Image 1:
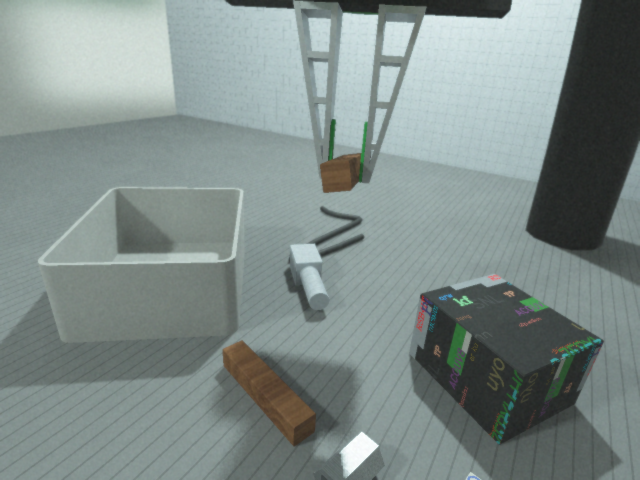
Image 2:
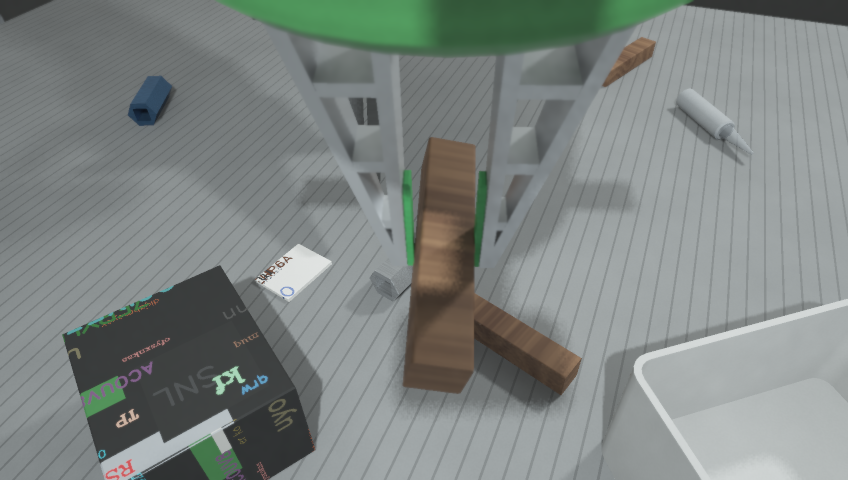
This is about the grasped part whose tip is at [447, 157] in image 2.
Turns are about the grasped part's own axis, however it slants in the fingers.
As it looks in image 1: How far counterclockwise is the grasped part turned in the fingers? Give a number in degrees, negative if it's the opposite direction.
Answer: 11
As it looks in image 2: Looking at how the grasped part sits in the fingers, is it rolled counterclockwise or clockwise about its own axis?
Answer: Clockwise
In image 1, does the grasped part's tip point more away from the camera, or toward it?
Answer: Toward
